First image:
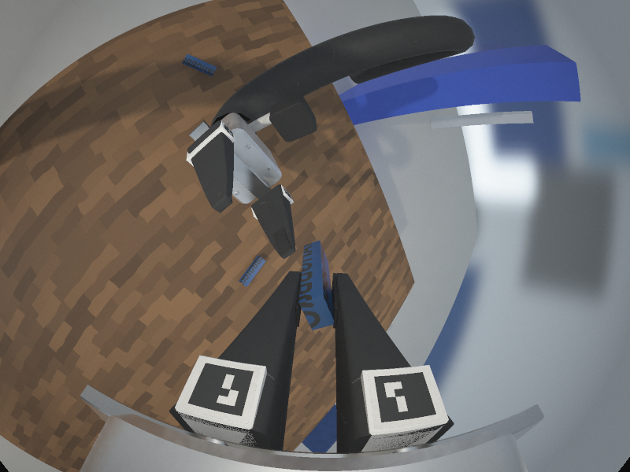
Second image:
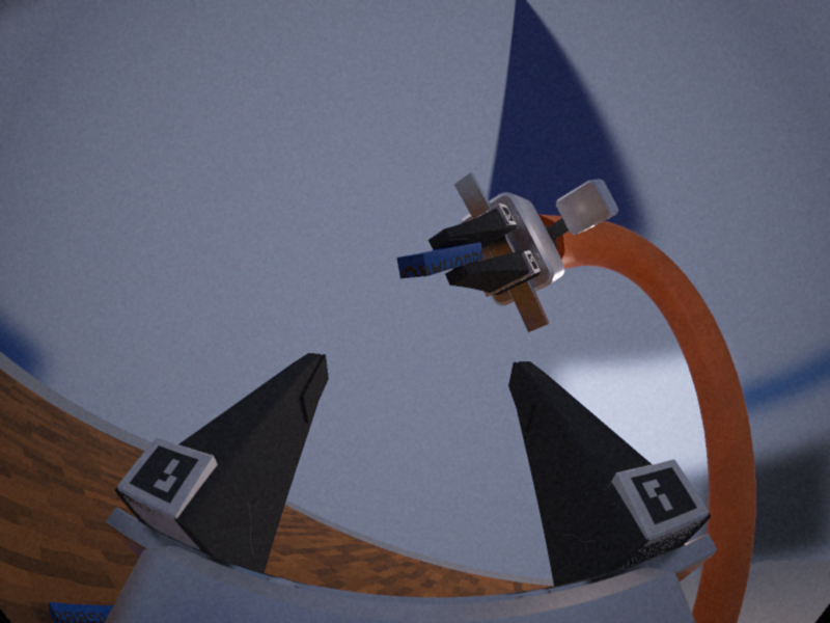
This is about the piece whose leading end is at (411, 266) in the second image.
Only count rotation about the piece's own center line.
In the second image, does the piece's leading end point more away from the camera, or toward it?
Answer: Toward

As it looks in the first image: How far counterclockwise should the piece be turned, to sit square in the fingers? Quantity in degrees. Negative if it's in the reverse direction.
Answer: -21.4
